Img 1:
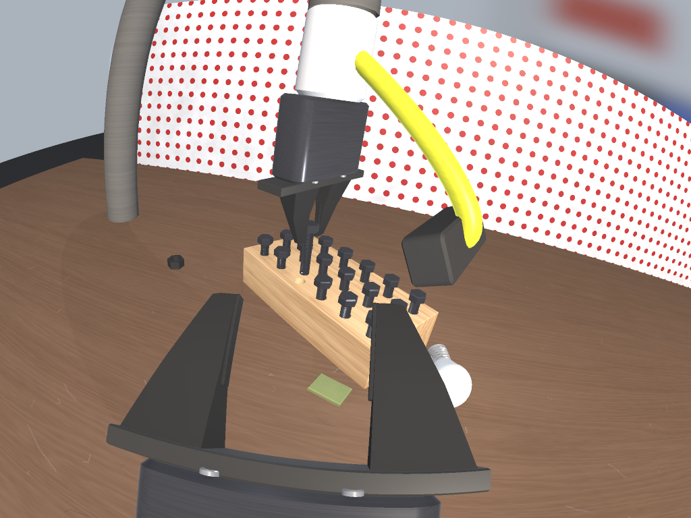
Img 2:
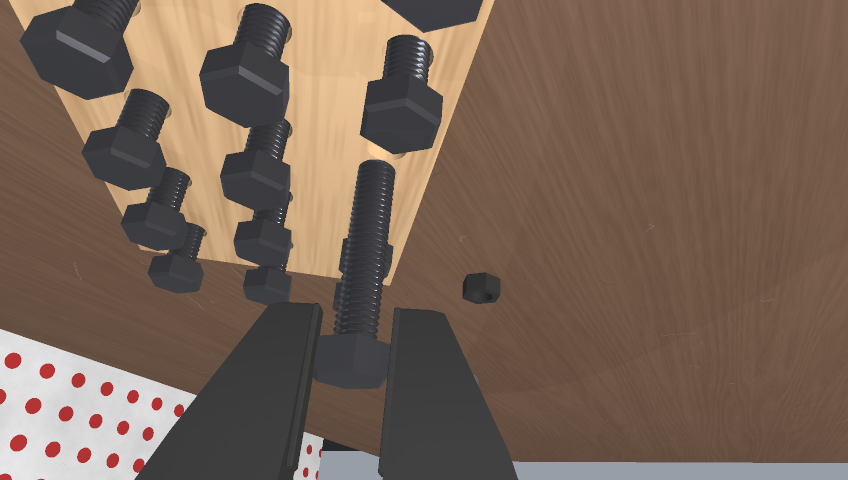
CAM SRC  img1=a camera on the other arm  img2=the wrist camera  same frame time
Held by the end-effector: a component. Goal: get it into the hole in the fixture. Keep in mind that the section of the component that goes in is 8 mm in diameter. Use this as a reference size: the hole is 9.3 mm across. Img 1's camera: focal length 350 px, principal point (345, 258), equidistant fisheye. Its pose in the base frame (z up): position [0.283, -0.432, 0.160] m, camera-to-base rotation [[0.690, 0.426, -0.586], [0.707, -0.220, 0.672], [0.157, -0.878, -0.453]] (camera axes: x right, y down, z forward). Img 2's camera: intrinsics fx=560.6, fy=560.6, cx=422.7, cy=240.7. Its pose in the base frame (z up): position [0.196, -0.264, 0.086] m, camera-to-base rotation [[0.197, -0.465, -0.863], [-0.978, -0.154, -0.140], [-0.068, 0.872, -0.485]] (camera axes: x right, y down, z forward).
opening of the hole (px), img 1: (299, 280)
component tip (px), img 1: (304, 273)
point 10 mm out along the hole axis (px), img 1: (300, 270)
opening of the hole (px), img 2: (386, 147)
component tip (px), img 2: (377, 169)
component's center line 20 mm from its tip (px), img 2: (365, 254)
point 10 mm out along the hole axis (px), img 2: (381, 184)
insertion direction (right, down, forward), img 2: [0.07, -0.87, 0.48]
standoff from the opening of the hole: 8.3 mm
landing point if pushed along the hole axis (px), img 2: (381, 138)
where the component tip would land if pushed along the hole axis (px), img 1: (303, 282)
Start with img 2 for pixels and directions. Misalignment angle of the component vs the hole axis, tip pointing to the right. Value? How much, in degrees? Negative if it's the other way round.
0.0
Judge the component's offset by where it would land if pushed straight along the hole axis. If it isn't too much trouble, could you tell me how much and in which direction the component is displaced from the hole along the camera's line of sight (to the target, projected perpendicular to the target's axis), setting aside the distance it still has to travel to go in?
2.8 mm toward the camera
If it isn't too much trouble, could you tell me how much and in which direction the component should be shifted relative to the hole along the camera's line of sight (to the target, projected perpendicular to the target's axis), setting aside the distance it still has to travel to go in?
2.8 mm away from the camera
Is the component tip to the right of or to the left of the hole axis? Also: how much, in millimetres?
1.4 mm left
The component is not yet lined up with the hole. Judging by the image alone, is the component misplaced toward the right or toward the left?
Toward the left
